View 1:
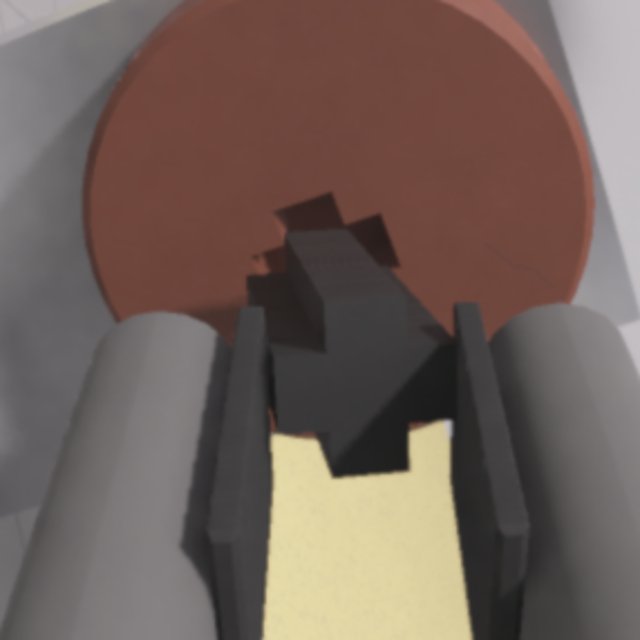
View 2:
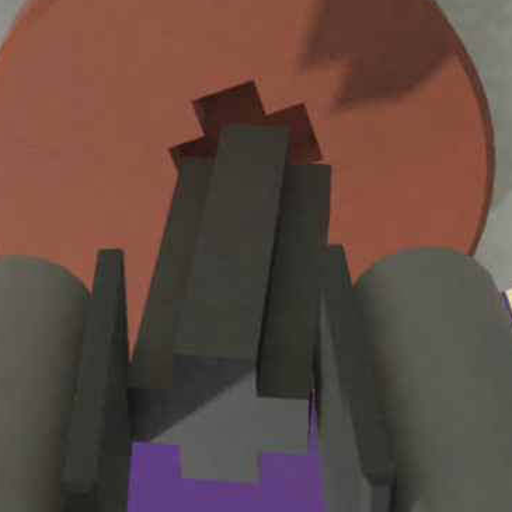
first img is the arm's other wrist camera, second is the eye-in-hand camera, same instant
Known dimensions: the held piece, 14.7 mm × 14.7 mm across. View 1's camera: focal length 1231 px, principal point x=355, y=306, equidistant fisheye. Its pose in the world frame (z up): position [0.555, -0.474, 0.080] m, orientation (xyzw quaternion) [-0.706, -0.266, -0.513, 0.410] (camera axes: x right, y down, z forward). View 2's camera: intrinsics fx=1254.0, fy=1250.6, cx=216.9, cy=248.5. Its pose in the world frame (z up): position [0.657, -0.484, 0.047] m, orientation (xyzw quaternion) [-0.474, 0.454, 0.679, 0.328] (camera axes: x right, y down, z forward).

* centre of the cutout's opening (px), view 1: x=326, y=261
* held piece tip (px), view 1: x=318, y=300
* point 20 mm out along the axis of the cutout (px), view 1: x=324, y=348
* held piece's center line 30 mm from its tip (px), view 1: x=365, y=383
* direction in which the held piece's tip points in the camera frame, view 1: [-0.16, -0.23, 0.96]
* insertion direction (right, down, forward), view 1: [-0.02, -0.45, 0.89]
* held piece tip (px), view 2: x=256, y=186
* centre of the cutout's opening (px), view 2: x=245, y=153
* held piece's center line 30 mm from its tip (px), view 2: x=219, y=407
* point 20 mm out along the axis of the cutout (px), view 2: x=253, y=236
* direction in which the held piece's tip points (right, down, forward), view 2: [0.13, -0.64, 0.76]
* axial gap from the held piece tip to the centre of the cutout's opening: 9.2 mm
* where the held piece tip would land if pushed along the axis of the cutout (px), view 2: x=253, y=151
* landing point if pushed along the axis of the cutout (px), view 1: x=319, y=263
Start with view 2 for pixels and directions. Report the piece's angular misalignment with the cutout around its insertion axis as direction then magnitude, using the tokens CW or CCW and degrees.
CW 19
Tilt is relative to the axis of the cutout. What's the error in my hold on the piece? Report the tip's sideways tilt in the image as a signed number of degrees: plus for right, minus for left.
9°
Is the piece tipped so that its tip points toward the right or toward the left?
Its tip points toward the right.
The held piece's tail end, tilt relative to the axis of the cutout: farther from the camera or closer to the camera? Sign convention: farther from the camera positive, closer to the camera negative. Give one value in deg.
12
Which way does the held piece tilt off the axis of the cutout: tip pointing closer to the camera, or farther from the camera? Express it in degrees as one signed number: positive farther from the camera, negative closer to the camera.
-12
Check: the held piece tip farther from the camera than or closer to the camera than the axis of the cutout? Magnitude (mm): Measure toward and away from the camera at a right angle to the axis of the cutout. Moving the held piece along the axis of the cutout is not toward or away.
closer, 0.2 mm
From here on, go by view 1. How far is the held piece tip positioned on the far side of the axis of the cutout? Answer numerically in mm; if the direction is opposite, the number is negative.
0.3
